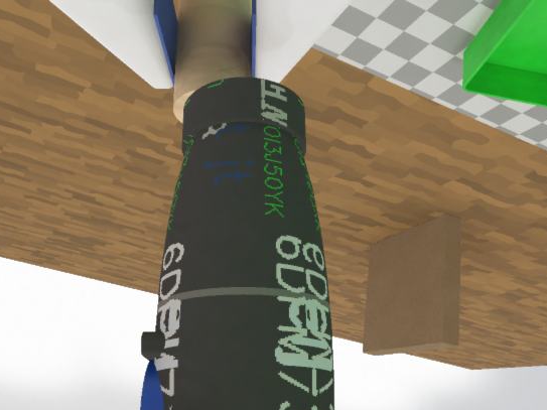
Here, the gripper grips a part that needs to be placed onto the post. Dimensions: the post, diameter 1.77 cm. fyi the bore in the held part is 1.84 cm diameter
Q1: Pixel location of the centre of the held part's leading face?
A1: (244, 112)

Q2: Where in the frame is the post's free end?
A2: (212, 111)

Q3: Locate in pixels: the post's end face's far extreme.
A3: (213, 132)

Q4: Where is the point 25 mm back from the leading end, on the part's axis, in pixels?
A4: (243, 238)

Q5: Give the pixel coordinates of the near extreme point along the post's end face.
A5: (212, 88)

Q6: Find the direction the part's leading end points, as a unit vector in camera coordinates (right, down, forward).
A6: [0.00, -0.94, 0.33]

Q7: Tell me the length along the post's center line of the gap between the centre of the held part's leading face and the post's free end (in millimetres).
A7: 11.8

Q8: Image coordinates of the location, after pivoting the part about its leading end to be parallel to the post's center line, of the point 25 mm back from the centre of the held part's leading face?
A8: (243, 238)

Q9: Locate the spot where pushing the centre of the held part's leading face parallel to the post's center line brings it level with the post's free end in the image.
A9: (244, 60)

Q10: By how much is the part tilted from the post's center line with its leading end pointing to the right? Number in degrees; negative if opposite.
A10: 0

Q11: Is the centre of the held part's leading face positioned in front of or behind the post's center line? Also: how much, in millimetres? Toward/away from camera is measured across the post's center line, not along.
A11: 18.3 mm in front
